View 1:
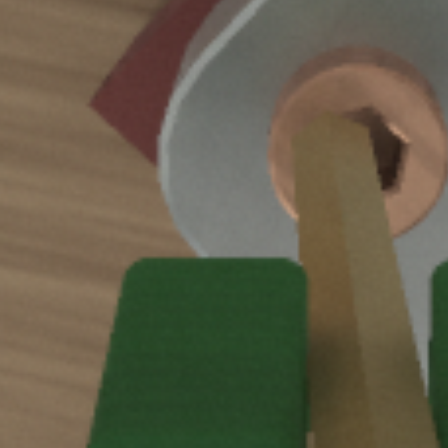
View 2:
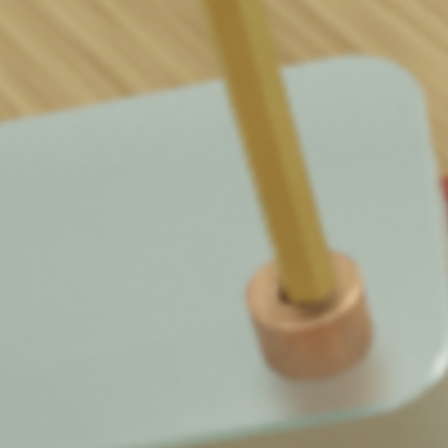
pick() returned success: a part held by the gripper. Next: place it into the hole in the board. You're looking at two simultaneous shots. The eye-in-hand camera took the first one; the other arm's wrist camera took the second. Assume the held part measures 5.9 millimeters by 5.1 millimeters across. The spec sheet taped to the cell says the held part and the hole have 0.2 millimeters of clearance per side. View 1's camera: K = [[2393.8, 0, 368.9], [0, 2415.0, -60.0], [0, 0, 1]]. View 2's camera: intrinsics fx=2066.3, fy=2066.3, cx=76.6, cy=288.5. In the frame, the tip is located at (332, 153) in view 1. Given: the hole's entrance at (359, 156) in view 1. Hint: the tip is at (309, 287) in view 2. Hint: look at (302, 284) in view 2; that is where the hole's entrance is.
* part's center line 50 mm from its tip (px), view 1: (367, 397)
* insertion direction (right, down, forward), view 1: [-0.02, -0.12, 0.99]
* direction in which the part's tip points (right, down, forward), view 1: [-0.05, -0.13, 0.99]
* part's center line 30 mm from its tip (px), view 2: (244, 49)
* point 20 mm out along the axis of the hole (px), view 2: (261, 135)
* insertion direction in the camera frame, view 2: [0.27, 0.72, 0.64]
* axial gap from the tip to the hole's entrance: 1 mm
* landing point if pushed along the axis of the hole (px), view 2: (311, 293)
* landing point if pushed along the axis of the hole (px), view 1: (332, 150)
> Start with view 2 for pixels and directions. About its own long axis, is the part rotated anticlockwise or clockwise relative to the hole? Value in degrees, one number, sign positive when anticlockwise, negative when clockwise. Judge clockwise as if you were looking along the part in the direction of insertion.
20.5
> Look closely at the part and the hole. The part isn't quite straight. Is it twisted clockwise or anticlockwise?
anticlockwise
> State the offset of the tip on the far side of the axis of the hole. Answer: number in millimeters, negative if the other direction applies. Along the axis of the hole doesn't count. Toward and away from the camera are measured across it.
-2
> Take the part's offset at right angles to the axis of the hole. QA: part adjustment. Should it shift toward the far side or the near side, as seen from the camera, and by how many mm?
Far side, 2 mm
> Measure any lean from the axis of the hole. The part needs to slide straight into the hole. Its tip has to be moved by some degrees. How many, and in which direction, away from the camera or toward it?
1.7 degrees, away from the camera.
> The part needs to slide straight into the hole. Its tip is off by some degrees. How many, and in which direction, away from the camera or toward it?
1.7 degrees, toward the camera.
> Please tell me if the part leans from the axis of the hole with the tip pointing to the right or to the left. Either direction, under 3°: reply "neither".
neither
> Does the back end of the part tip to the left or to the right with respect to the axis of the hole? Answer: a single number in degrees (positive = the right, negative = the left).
-0.2
